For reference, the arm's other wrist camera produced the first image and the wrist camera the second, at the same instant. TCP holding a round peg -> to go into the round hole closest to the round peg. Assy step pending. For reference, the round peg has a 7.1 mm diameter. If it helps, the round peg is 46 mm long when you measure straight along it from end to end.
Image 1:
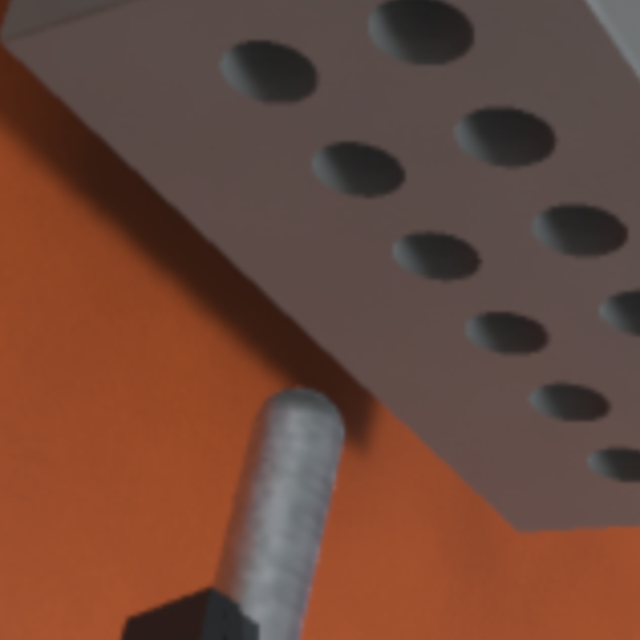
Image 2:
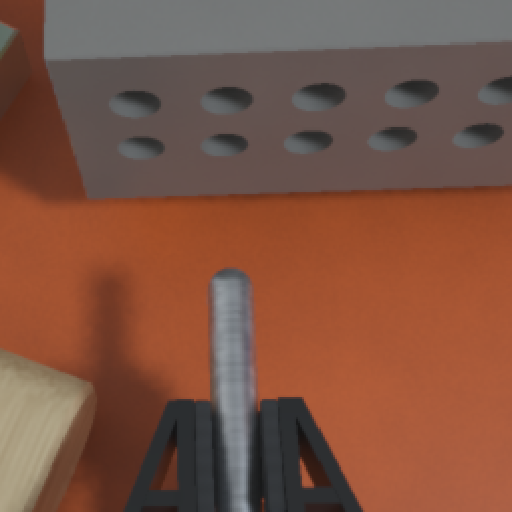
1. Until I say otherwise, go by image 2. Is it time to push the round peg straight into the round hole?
Yes. It's lined up and straight, so slide it straight in.
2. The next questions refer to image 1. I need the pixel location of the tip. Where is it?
(306, 394)
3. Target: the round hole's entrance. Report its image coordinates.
(358, 170)
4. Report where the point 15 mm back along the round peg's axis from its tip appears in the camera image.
(265, 572)
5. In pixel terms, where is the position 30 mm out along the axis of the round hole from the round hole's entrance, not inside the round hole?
(282, 501)
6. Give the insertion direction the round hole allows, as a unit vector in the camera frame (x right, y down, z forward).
[0.25, -0.89, 0.37]
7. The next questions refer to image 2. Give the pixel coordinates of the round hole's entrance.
(224, 145)
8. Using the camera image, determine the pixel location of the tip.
(229, 269)
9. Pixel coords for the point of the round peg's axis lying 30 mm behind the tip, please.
(236, 468)
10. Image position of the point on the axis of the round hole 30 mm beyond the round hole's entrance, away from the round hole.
(231, 328)
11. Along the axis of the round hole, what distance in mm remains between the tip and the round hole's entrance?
20.8 mm
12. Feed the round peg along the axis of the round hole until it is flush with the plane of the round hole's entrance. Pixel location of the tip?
(224, 145)
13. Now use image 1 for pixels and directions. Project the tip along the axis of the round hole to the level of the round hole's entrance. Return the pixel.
(357, 171)
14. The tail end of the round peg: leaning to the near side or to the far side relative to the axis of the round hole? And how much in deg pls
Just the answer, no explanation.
0°
